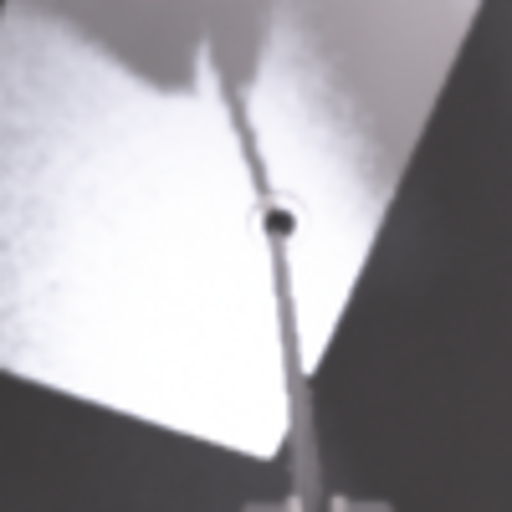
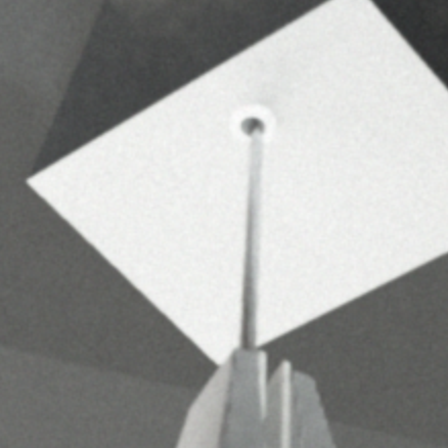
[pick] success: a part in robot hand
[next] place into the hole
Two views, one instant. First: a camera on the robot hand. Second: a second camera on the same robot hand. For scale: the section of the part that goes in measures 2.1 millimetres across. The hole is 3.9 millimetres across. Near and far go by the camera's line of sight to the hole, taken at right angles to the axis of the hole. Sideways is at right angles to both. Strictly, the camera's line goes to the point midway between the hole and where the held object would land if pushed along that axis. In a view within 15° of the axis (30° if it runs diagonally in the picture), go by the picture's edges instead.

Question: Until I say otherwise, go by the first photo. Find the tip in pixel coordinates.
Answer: (275,230)

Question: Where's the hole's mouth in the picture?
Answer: (279,225)

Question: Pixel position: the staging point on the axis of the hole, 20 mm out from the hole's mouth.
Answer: (310,297)

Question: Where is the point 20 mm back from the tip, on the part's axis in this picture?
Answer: (287,327)

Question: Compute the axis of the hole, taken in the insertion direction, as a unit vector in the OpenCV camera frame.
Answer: [-0.07, -0.37, 0.93]

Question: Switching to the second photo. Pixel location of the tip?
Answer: (256,127)

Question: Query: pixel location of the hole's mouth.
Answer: (253,127)

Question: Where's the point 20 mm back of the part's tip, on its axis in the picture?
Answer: (252,221)

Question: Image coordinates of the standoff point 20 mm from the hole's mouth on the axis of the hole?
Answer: (229,229)

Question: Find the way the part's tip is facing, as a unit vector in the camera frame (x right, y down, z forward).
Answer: [-0.03, -0.43, 0.90]

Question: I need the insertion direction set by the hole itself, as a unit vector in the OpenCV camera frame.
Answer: [0.09, -0.48, 0.87]

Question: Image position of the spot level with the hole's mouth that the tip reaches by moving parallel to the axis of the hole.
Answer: (257,126)

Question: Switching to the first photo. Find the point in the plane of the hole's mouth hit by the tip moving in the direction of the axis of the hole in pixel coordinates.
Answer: (275,229)

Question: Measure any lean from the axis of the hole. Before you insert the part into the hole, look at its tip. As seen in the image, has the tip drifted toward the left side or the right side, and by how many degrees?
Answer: The right side, 6 degrees

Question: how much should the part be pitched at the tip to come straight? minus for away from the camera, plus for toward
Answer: -4°

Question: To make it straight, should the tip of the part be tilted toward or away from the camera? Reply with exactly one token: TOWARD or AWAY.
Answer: AWAY

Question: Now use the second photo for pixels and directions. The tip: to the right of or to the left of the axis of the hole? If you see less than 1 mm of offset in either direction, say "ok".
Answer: ok
